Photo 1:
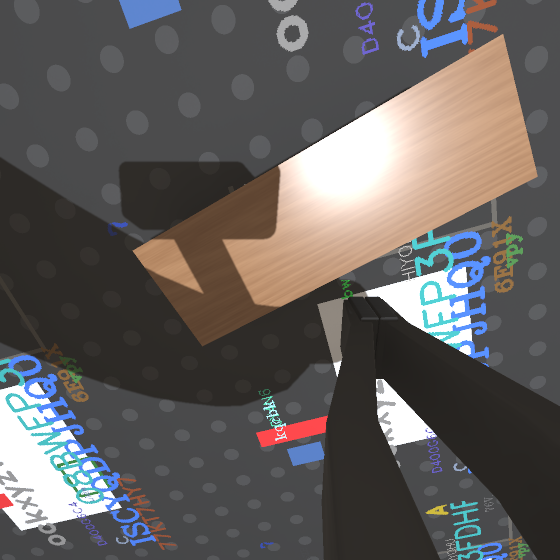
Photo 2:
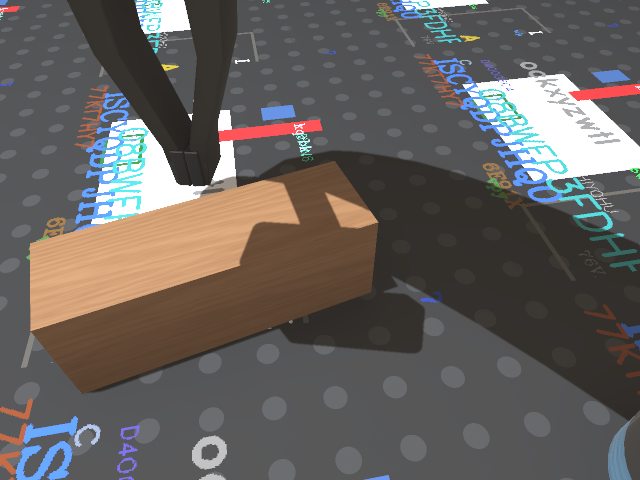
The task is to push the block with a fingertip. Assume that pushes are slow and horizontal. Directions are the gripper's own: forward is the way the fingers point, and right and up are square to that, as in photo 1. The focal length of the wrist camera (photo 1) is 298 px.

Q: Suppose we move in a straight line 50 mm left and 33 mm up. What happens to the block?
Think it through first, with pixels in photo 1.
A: The push goes from (361, 324) to (243, 251).
In photo 1, it goes mostly left.
The center of mass is at (319, 207). Projected to the push's height, it's at (327, 213).
The push's line passes below the center of mass.
Pushing left, below the center of mass, turns it clockwise.
Answer: It slides, and turns clockwise by about 30° (seen from above).

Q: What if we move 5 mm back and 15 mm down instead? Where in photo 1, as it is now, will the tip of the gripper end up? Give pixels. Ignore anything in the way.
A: (361, 359)

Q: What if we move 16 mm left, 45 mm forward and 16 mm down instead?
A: (311, 312)

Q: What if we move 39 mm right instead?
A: (449, 323)

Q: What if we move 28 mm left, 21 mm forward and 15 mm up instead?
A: (294, 276)
